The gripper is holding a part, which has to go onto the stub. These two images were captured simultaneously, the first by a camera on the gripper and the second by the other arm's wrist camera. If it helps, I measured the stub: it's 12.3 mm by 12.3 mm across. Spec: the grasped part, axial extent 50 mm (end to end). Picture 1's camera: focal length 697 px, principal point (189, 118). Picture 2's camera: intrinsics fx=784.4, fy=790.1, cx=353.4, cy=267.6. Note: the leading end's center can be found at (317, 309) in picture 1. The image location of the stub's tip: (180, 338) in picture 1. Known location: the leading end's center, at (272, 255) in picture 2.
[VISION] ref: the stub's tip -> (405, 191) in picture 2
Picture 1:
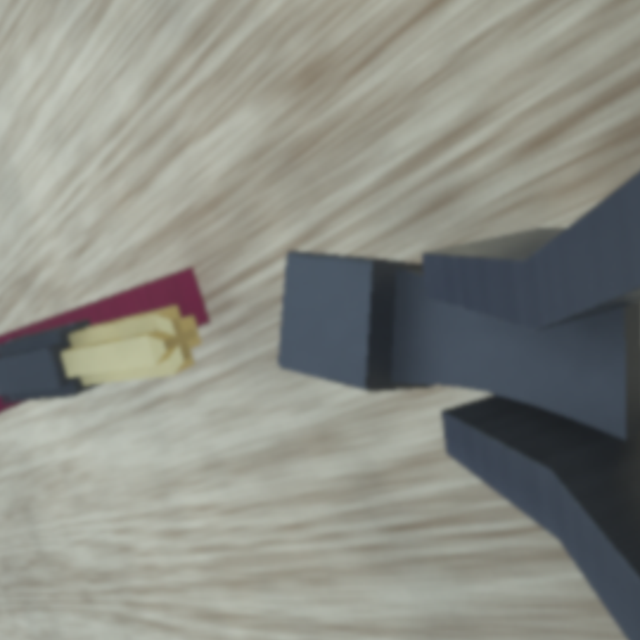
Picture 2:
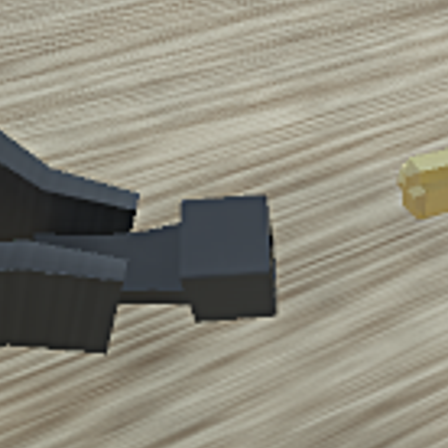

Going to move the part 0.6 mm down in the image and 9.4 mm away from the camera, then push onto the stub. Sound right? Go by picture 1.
No. That move goes the wrong way. Tilt the part's tail end 15° up in the image and 4° towards the camera, pivoting on its leading end. Twist it 19° counterclockwise, as seen from its tail end. Move the part 0.6 mm down in the image and 9.4 mm towards the camera. Then push it straight on.
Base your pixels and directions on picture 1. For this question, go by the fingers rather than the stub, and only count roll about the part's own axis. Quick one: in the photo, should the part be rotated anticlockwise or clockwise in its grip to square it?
It should be rotated anticlockwise in its grip.
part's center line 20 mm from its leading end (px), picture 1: (418, 327)
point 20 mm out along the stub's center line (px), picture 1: (242, 327)
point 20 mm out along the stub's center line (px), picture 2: (317, 211)
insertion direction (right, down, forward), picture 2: [0.93, -0.24, 0.27]
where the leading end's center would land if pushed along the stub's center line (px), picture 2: (402, 223)
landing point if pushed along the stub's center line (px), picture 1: (216, 328)
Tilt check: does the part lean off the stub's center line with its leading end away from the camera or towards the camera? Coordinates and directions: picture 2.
towards
